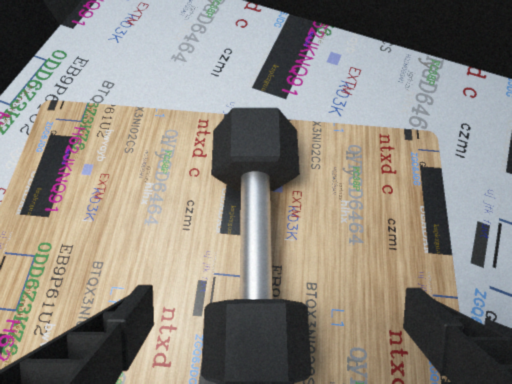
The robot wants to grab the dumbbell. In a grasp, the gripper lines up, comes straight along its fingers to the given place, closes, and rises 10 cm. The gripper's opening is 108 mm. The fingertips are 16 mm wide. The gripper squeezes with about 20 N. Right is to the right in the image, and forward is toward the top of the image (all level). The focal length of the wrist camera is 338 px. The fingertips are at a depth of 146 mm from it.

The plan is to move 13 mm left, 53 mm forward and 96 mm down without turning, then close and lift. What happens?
It slips out of the fingers as they lift.
